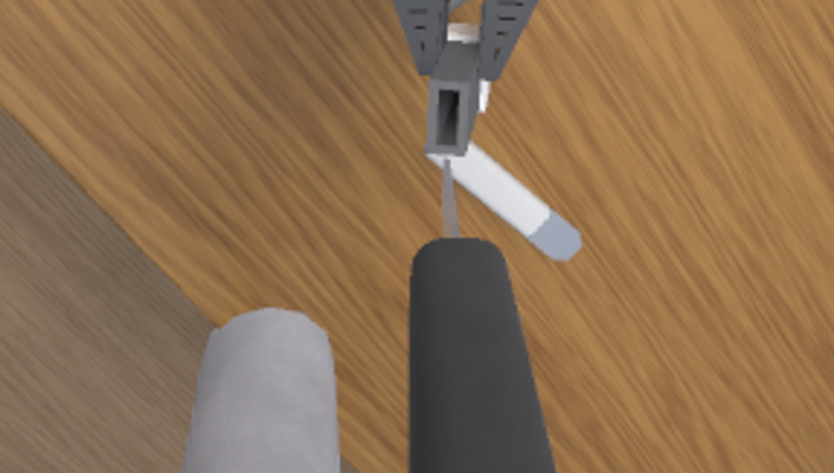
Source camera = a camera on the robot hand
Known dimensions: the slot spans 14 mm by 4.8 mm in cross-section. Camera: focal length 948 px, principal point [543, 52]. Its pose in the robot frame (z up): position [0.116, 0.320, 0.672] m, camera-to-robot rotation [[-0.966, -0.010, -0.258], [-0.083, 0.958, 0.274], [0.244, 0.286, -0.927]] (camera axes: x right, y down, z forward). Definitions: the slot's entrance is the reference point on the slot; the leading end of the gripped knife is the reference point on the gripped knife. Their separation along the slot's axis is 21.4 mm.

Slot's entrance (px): [447, 118]
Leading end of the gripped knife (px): [444, 172]
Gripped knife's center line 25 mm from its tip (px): [449, 213]
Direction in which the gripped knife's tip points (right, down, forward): [-0.14, -0.19, 0.97]
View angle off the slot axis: 21°
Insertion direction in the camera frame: [0.03, -0.27, 0.96]
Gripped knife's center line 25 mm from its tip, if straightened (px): [427, 223]
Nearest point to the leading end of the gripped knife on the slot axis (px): [434, 152]
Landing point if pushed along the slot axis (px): [456, 136]

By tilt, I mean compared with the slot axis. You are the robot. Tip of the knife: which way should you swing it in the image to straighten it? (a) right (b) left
a

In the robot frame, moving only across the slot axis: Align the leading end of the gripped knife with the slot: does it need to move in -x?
No

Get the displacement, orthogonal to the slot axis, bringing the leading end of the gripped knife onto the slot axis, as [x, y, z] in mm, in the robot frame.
[2.2, -4.4, -0.6]

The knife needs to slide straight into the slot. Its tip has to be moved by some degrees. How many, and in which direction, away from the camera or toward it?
8 degrees, toward the camera.

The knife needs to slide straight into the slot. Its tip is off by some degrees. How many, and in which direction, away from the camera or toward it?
8 degrees, away from the camera.

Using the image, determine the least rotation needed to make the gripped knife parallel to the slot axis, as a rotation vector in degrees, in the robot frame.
[-5, 9, 1]

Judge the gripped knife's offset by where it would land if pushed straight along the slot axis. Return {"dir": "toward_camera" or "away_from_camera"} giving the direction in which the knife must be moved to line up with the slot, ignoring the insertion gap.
{"dir": "toward_camera"}

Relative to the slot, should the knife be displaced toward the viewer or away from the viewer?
Toward the viewer
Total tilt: 11°
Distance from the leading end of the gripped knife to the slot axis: 0.0050 m
